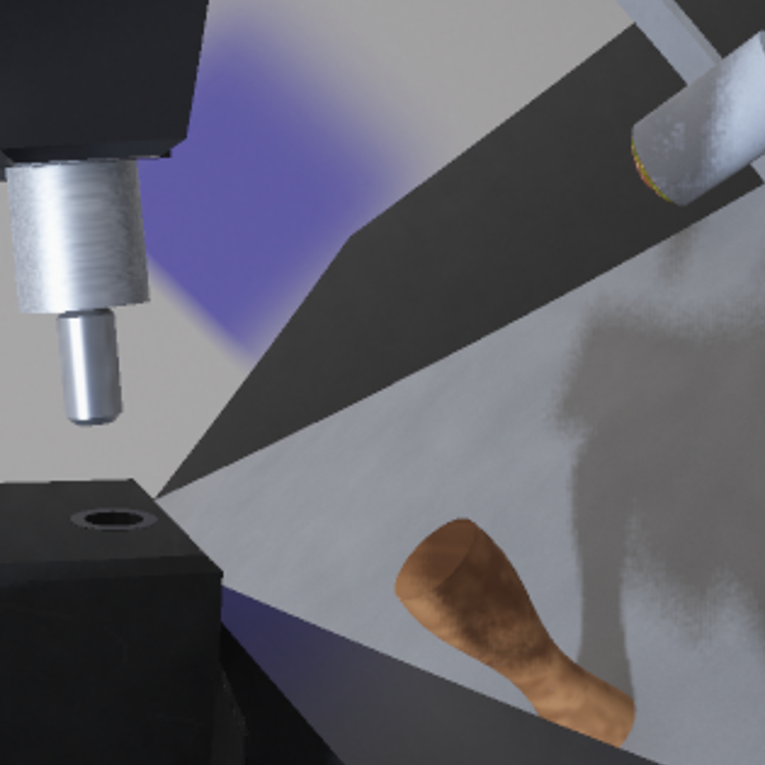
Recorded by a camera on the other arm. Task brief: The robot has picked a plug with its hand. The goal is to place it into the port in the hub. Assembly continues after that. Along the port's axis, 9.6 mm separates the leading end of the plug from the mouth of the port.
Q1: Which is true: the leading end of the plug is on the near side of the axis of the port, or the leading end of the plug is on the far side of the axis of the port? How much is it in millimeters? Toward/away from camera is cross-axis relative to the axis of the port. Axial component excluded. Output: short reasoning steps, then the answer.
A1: Tip at [94, 422], port at [113, 519]
Gap along the axis ≈ 9.6 mm
Pushed straight in, it lands at [94, 520]
Its miss has a component of 0.9 px to the near side
Scale that way ≈ 2.54 px/mm
Offset = 0.9 / 2.54 = 0.4 mm
So: Near side, 0.4 mm
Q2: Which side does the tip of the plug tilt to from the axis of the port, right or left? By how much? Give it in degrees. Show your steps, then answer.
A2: Tip at [94, 422]
20 mm back along its center line: [75, 211]
If it were straight, that would be at [94, 210]
The difference has a component of 18.6 px left
At about 10.67 px/mm, that's 18.6 / 10.67 = 1.7 mm
Its back end leans asin(1.7 / 20) = 5° that way, so its tip points right
So: Right, 5°
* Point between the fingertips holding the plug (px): [63, 170]
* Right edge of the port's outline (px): [143, 519]
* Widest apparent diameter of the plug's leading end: 40 px
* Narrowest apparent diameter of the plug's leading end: 6 px
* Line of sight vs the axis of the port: 76°
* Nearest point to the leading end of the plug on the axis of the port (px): [114, 421]
